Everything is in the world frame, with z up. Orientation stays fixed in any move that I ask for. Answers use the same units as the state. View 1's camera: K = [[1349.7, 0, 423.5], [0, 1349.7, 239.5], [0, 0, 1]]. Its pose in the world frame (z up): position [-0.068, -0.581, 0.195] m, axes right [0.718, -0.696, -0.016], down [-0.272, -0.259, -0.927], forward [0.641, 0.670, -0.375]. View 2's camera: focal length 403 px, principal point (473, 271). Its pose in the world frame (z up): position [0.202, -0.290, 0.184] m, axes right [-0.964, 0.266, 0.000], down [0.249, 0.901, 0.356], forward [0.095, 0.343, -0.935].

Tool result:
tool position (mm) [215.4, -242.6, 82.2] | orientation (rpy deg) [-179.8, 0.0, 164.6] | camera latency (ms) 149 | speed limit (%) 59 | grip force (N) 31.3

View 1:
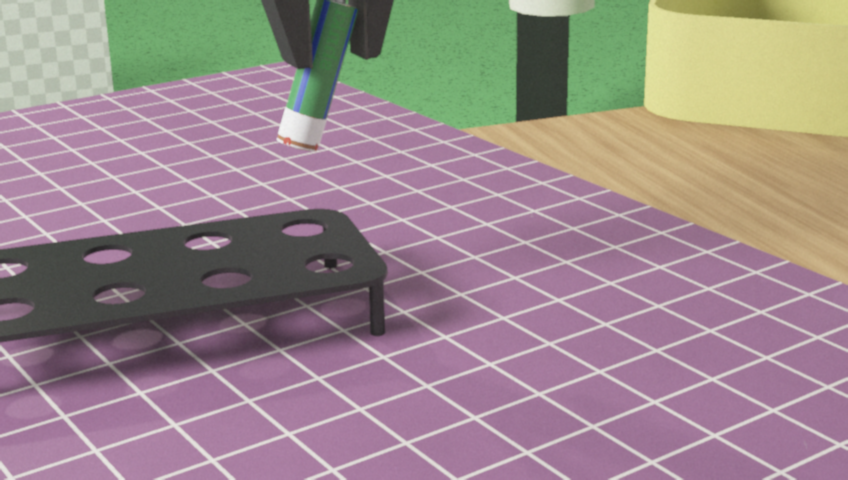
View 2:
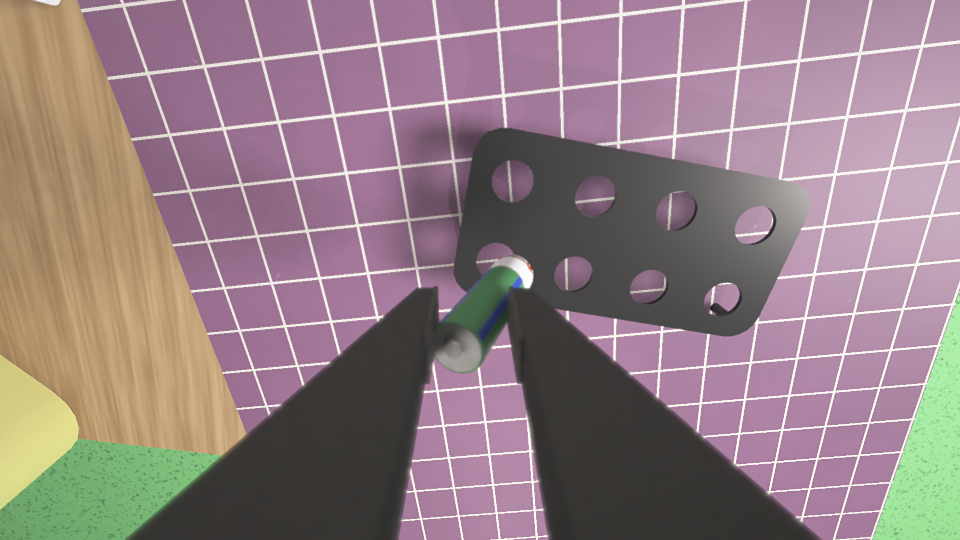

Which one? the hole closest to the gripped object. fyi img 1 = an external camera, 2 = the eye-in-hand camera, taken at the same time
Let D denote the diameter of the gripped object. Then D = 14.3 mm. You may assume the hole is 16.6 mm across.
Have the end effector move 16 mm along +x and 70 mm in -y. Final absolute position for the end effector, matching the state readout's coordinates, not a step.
[231.4, -312.6, 82.2]
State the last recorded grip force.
31.3 N
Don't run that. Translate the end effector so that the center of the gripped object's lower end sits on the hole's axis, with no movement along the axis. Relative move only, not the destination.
[5.8, 5.8, 0.0]
